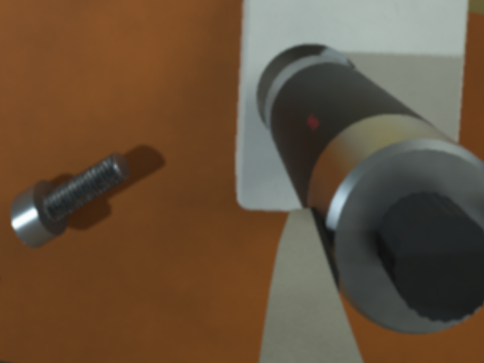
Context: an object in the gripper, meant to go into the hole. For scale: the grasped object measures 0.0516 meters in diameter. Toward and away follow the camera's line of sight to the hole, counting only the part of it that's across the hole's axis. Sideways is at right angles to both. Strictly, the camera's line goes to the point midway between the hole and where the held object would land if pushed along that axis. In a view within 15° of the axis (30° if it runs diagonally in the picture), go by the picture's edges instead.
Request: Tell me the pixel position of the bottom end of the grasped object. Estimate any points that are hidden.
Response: (318, 108)
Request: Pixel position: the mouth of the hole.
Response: (310, 96)
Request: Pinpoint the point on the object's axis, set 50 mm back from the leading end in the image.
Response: (350, 149)
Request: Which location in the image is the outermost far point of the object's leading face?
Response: (339, 153)
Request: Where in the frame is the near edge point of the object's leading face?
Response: (297, 63)
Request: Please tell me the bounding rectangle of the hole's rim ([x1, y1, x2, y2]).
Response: [256, 43, 364, 149]
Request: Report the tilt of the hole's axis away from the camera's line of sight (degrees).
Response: 22°
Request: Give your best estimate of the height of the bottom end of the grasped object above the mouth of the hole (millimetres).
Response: 11 mm
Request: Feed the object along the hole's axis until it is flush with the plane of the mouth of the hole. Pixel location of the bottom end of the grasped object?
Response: (314, 100)
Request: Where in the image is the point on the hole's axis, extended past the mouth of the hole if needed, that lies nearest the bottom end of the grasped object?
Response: (314, 105)
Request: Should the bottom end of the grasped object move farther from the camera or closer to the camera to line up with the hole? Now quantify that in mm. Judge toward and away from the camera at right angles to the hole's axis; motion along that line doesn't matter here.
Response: Closer, 2 mm
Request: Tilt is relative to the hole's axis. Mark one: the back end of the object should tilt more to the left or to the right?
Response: left
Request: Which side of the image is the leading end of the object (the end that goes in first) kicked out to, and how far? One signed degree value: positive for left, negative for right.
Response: 5°
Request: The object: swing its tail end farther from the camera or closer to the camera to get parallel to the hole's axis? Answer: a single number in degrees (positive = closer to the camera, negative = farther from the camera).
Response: -2
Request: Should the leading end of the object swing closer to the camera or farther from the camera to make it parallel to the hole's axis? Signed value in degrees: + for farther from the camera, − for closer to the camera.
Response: -2
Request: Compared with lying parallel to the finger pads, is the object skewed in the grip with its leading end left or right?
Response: Left
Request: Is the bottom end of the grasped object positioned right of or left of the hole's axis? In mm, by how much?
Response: Right, 1 mm
